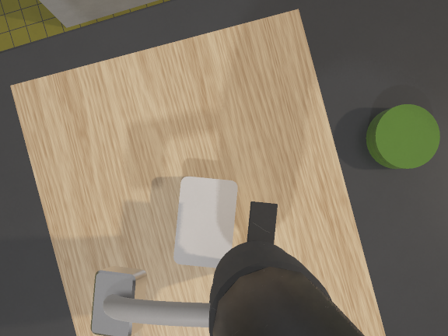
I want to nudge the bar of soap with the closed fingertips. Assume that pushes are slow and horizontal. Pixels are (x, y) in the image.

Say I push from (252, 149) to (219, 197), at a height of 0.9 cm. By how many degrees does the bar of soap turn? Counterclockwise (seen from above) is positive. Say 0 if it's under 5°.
0
